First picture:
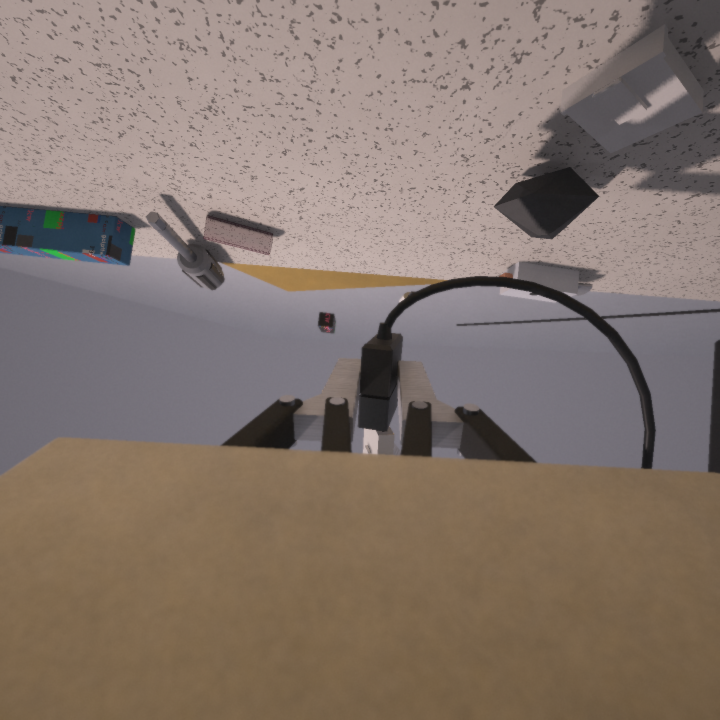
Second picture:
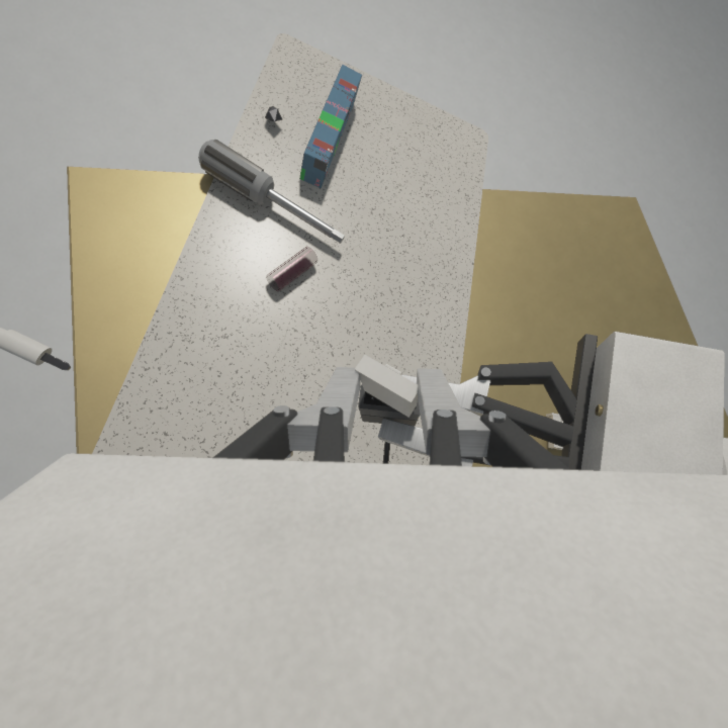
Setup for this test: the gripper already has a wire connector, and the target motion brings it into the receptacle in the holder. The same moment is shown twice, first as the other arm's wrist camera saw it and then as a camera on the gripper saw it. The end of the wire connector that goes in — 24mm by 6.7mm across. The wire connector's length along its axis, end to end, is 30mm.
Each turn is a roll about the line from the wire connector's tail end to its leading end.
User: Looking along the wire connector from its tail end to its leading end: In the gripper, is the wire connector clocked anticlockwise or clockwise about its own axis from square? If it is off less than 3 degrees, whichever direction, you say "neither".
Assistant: clockwise
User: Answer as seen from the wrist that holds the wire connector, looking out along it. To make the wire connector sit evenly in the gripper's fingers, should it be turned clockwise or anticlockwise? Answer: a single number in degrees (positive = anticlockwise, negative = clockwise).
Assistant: +31
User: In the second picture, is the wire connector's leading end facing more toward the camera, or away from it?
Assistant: away
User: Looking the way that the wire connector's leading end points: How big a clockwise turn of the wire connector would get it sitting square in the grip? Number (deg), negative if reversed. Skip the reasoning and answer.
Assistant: -31
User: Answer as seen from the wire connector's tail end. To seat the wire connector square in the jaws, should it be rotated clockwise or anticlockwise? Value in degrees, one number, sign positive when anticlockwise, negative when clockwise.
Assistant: +31
